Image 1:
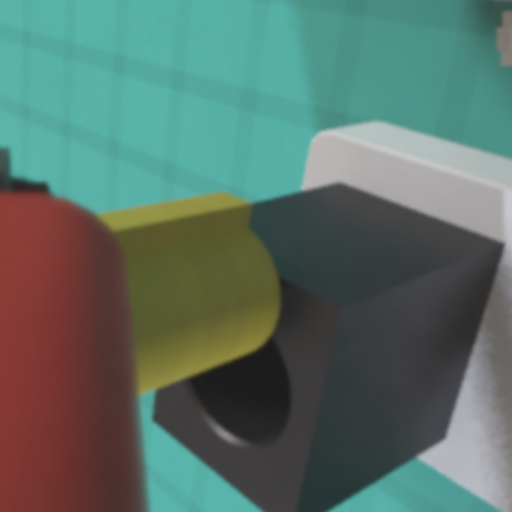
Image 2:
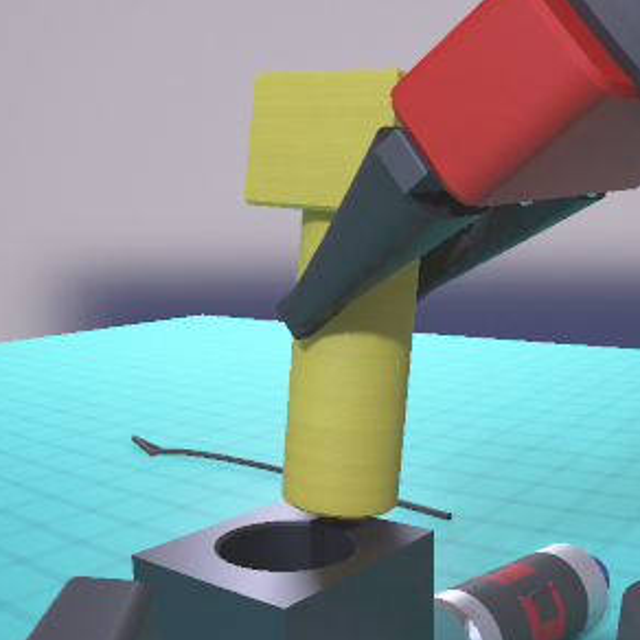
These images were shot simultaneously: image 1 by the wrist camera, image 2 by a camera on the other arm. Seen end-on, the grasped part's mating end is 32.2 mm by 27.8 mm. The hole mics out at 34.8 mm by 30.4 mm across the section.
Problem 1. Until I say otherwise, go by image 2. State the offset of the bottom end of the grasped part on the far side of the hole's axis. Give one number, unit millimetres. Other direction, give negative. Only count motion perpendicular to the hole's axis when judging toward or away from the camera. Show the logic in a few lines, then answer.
Image 2: tip at (339, 500), hole at (286, 544)
Image 1: tip at (224, 284), hole at (230, 373)
Let g be the gap along the axis, d the offset away from image 2's camera, and s the offset to the right in image 2
s ≈ 12.4 mm
In image 2 it looks 10.1 mm out along the axis: 0.93 g + 0.36 d - 0.01 s = 10.1
In image 1 it looks -16.2 mm across the axis (down is positive): -1.0 d + 0.1 s = -16.2
Solving: g = 4.2 mm, d = 17.4 mm
=> 17.4
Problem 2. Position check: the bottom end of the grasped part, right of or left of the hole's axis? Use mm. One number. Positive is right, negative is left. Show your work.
Tip at (339, 500), hole at (286, 544)
Gap along the axis ≈ 4.2 mm
Pushed straight in, it lands at (339, 517)
Its miss has a component of 53.6 px right
Scale that way ≈ 4.34 px/mm
Offset = 53.6 / 4.34 = 12.4 mm
=> 12.4
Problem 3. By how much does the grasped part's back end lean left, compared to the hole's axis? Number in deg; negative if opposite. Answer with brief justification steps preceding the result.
Tip at (339, 500)
50 mm back along its center line: (356, 293)
If it were straight, that would be at (335, 292)
The difference has a component of 20.5 px right
At about 4.34 px/mm, that's 20.5 / 4.34 = 4.7 mm
Its back end leans asin(4.7 / 50) = 5° that way, so its tip points left
=> -5
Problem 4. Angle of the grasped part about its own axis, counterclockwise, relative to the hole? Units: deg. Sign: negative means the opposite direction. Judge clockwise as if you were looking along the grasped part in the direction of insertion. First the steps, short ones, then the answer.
Across its tip, its midline runs from (297, 488) to (383, 513)
Matched to the hole, that would run from (297, 488) to (383, 514)
So it's rolled about 1° counterclockwise
=> 1
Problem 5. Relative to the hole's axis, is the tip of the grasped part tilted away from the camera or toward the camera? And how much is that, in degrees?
toward, 1°
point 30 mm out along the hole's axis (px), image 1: (118, 420)
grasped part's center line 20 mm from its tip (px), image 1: (152, 306)
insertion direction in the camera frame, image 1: [0.81, -0.20, 0.56]
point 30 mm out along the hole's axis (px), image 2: (282, 413)
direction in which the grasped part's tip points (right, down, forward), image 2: [-0.09, 1.00, 0.04]
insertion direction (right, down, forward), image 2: [0.01, 1.00, 0.06]
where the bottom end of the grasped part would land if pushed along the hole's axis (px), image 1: (239, 279)
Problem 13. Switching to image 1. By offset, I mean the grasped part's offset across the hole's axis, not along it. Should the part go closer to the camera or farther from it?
Farther
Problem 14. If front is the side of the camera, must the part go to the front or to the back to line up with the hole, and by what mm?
To the back, 12.9 mm.
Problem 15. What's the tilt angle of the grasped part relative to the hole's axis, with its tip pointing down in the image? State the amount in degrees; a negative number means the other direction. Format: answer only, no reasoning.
0
